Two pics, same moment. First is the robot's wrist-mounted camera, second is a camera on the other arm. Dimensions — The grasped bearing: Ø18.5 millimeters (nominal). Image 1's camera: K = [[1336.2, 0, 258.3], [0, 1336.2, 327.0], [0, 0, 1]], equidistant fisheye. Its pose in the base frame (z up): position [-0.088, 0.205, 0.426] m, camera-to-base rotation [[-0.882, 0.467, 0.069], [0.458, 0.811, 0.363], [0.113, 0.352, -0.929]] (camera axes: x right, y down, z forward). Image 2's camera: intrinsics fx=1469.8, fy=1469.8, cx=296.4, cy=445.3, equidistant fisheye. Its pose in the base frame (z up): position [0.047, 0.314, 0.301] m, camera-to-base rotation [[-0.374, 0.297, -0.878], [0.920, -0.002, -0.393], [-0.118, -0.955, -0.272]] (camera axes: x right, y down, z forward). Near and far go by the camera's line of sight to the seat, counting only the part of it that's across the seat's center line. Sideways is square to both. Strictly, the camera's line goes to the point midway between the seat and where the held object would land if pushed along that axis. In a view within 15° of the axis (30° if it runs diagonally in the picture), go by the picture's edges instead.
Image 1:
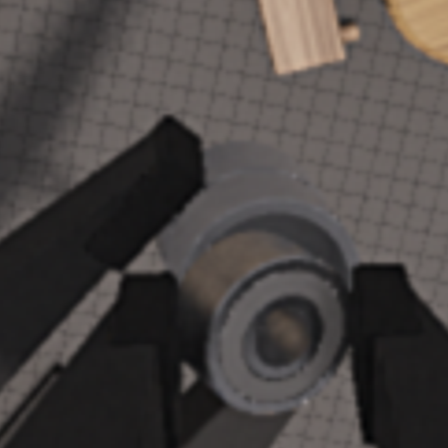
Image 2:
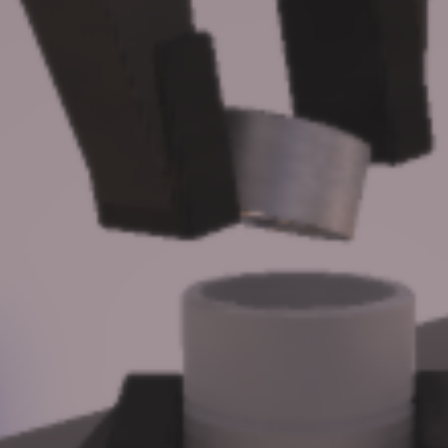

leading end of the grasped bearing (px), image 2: (255, 220)
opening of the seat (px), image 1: (271, 287)
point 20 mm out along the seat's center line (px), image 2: (299, 81)
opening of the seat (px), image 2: (298, 289)
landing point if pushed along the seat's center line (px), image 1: (233, 284)
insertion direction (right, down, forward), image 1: [-0.20, -0.42, 0.88]
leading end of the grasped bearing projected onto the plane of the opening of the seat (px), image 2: (256, 294)
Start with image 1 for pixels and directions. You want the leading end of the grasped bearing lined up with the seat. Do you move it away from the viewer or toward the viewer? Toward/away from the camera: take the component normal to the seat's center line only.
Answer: away
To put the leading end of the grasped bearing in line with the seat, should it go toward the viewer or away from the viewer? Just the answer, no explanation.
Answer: away
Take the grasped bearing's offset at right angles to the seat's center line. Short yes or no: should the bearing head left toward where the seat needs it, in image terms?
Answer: No
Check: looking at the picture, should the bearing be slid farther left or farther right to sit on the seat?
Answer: Farther right
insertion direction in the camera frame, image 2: [0.00, 0.96, 0.28]
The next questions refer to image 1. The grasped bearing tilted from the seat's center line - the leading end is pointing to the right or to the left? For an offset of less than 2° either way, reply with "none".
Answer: left
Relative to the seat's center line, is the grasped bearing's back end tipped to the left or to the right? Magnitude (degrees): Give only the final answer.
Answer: 16° right
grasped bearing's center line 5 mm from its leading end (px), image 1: (265, 324)
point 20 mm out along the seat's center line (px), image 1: (310, 362)
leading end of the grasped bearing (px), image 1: (244, 308)
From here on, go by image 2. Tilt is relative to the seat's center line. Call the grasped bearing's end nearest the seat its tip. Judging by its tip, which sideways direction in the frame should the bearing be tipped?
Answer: Right
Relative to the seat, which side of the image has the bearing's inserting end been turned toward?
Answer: Left
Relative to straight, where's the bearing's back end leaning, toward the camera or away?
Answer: It's leaning away from the camera.
